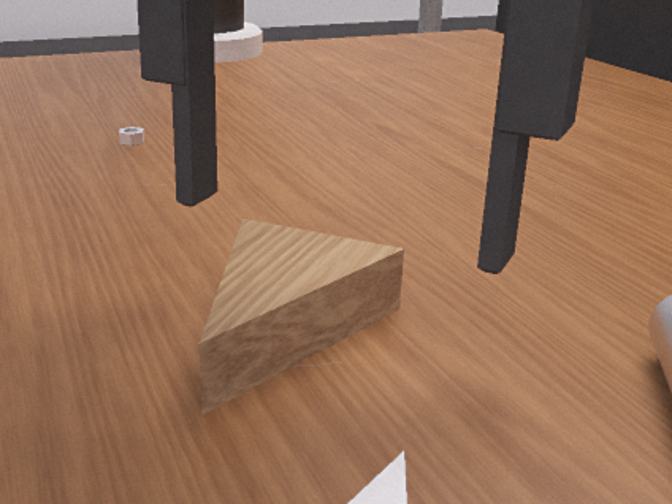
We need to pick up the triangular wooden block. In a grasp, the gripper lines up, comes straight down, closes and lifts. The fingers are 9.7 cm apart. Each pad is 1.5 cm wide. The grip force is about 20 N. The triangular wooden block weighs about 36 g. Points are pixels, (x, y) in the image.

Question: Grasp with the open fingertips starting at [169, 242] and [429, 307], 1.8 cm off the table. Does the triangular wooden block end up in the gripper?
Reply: Yes
